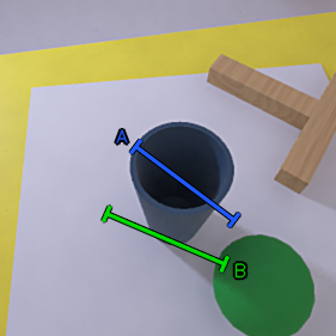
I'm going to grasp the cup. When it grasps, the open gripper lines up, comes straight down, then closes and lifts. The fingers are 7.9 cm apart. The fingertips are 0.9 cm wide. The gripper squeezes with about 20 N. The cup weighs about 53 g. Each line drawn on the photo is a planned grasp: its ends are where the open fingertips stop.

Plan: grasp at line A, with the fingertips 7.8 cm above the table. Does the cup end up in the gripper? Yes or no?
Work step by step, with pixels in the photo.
Open fingertips: (135, 146) and (234, 220)
Way in: clear.
The fingers overlap it by 2.0 cm from their tips.
Width at the pads: 5.9 cm
Once gripped, the pads press on it about 5° from head-on.
Weight: about 53 g
Center of mass: (176, 196), 0.1 cm horizontally from the middle of where it's gripped
The pads can hold that.
Answer: Yes
